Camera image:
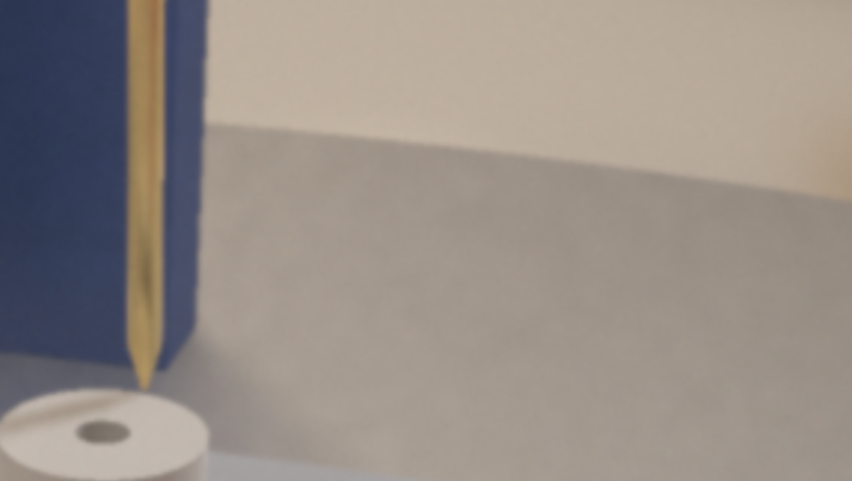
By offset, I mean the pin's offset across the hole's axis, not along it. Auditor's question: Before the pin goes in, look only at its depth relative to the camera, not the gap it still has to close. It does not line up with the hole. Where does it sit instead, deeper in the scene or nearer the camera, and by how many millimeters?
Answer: Deeper in the scene, 8 mm

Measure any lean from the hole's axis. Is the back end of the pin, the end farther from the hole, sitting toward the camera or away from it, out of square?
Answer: Away from it

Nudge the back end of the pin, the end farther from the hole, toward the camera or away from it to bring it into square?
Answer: Toward the camera

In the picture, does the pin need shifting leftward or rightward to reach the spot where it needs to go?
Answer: It needs shifting leftward.

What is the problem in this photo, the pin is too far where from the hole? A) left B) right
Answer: B
